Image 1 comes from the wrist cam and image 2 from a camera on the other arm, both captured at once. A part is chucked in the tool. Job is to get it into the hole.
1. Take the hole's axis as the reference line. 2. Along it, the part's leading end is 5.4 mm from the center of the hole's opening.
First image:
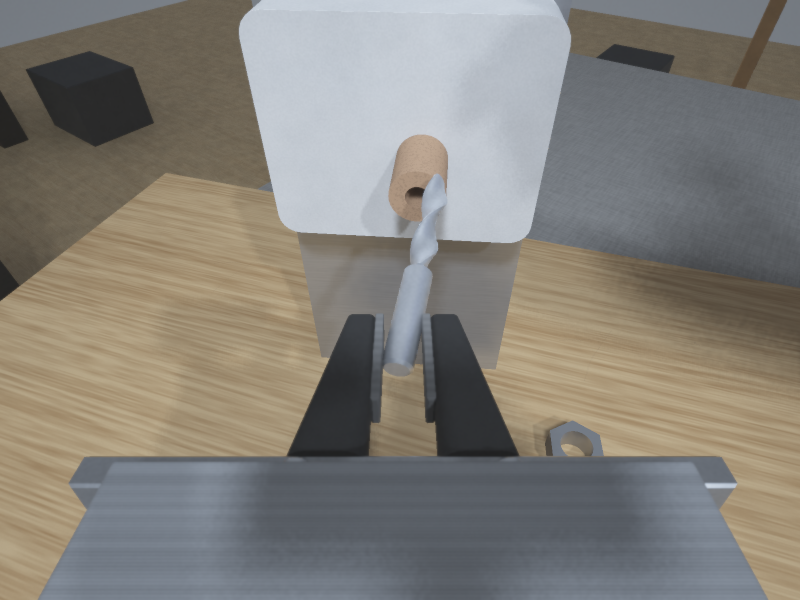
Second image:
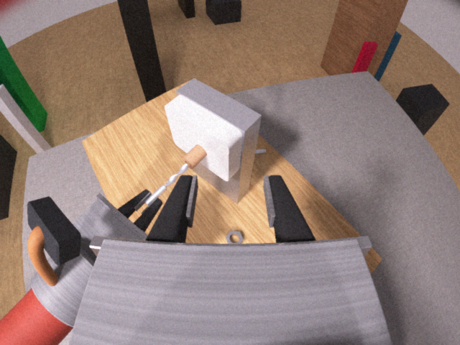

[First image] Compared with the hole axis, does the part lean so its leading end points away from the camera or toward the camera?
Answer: toward
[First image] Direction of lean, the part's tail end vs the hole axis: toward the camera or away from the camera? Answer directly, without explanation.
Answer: away
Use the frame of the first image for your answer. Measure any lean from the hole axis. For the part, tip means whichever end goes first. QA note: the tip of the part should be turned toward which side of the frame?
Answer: Left
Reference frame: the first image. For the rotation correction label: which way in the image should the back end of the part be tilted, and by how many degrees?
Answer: Right, 5°
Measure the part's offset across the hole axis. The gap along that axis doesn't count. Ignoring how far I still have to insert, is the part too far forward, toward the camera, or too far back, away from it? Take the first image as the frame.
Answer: It's too far forward.
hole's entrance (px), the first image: (417,197)
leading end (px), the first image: (438,183)
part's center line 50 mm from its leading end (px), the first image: (409,311)
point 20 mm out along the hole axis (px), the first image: (412,233)
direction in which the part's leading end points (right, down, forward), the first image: [0.19, -0.78, 0.59]
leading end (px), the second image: (187,165)
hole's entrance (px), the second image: (187,163)
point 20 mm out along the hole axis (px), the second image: (176,174)
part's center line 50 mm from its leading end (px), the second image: (156,194)
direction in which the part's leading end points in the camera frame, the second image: [0.70, -0.67, 0.25]
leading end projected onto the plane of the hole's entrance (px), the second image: (190,162)
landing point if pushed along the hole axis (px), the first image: (439,174)
